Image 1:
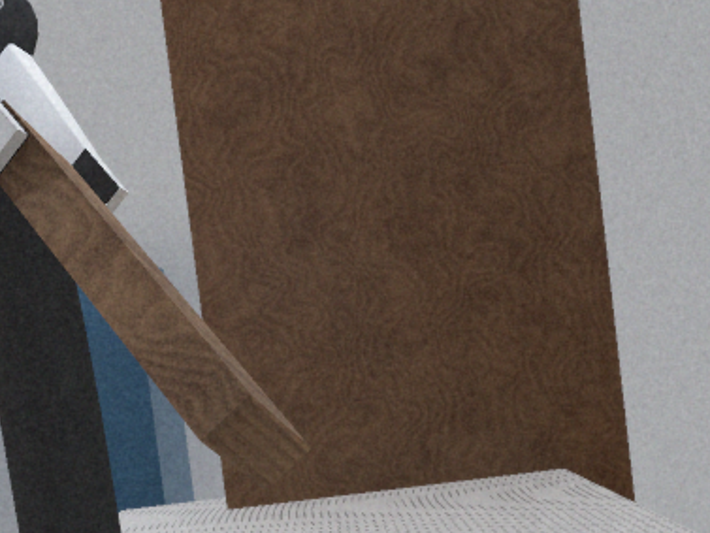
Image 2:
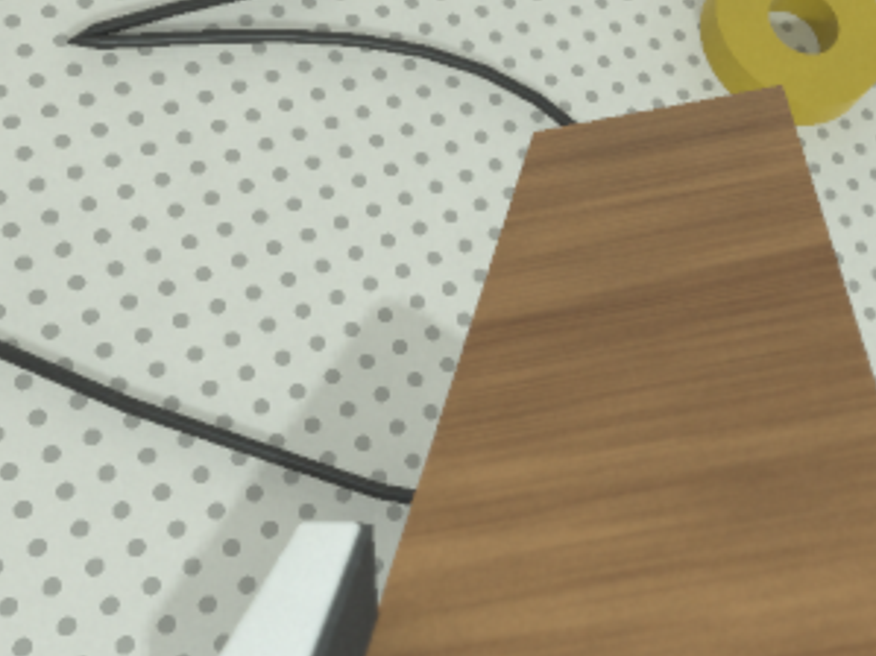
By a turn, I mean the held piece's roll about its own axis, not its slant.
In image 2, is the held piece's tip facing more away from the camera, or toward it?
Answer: away
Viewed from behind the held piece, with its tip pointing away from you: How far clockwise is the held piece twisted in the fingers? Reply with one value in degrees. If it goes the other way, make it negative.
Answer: -11
